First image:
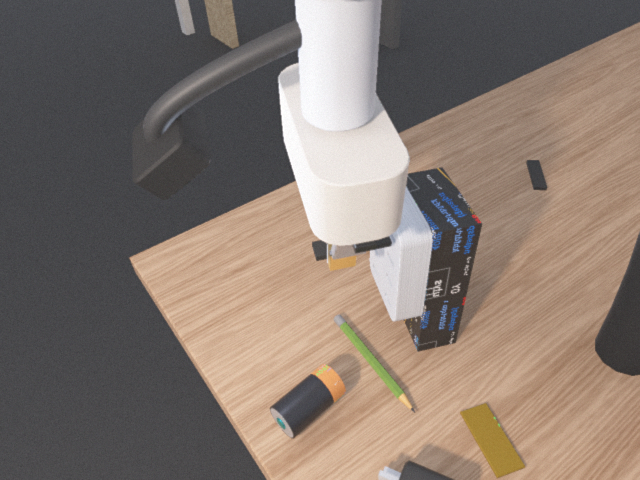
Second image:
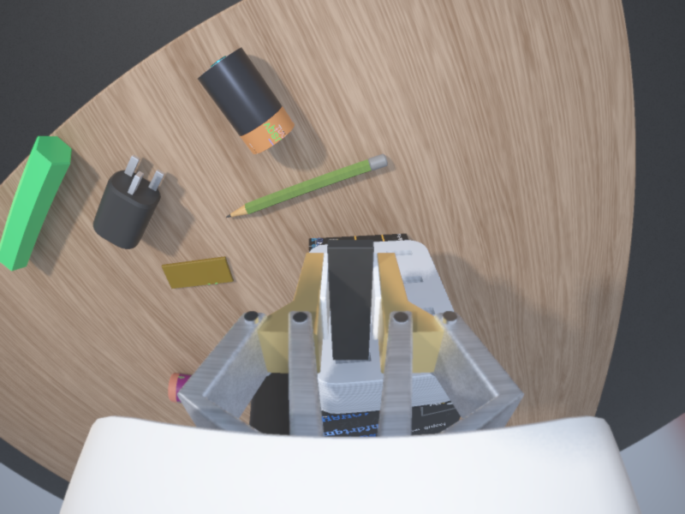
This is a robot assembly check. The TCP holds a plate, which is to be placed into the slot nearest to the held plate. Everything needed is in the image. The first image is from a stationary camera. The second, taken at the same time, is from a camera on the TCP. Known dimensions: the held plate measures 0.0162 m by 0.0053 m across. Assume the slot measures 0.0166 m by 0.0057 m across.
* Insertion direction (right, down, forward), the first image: [0.97, -0.19, 0.13]
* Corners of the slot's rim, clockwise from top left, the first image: [388, 227], [395, 240], [395, 245], [388, 232]
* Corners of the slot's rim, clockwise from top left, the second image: [334, 354], [369, 351], [371, 361], [335, 363]
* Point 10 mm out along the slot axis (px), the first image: [380, 238]

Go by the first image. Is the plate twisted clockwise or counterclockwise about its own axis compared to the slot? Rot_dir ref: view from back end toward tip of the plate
Clockwise

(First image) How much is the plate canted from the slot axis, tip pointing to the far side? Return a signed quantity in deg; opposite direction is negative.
0
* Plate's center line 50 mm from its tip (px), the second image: [350, 270]
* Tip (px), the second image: [350, 356]
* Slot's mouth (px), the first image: [391, 236]
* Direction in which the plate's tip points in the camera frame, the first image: [0.97, -0.19, 0.13]
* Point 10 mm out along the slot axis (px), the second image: [353, 343]
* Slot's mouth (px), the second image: [353, 357]
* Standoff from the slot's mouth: 3.3 mm

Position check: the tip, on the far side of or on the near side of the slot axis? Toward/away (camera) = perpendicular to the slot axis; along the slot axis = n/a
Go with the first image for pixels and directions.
Near side

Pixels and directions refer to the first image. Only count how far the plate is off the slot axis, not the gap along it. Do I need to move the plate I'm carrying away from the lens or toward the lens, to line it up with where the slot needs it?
I need to move it away from the lens.
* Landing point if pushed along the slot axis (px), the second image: [350, 360]
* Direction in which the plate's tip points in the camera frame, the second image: [0.00, 0.82, 0.58]
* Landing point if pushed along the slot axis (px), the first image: [392, 236]
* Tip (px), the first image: [388, 236]
